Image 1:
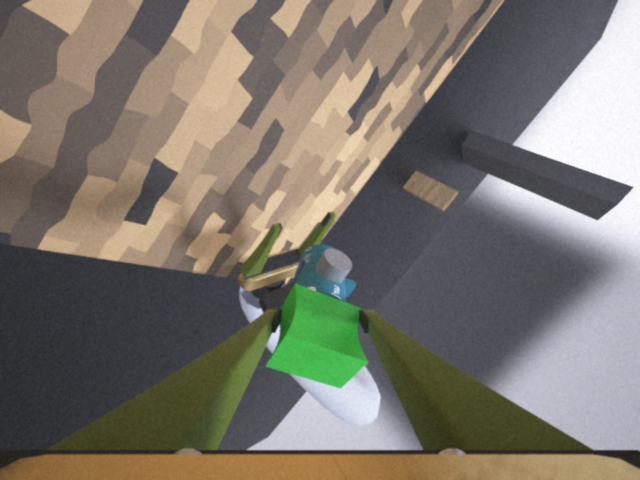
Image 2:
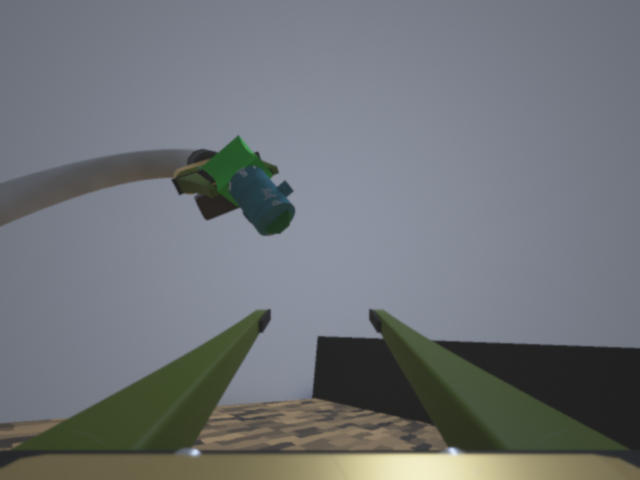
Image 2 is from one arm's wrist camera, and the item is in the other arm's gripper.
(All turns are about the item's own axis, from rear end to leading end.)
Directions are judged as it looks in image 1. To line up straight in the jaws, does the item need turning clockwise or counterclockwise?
Counterclockwise
